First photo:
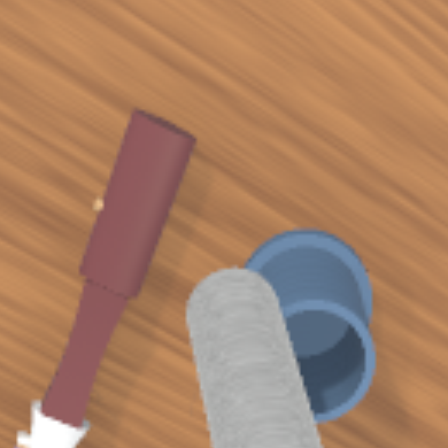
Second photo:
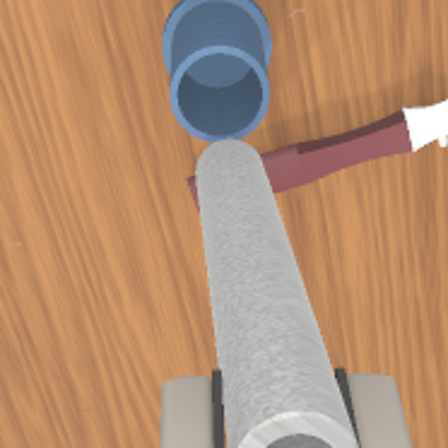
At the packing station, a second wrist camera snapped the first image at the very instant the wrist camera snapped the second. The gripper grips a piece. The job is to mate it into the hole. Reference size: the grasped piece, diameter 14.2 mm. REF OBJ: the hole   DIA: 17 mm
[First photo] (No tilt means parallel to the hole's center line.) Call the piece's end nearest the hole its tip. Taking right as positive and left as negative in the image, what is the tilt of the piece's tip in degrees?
-6.0°
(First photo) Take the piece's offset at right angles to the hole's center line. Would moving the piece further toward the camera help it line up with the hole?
No
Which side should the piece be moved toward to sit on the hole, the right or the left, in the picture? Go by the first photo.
right
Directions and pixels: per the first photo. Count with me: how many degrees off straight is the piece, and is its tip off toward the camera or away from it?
9.4 degrees, toward the camera.
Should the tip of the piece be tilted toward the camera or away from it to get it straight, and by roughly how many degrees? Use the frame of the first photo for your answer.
Away from the camera, 9.4°
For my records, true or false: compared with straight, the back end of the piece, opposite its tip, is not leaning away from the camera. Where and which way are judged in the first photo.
False
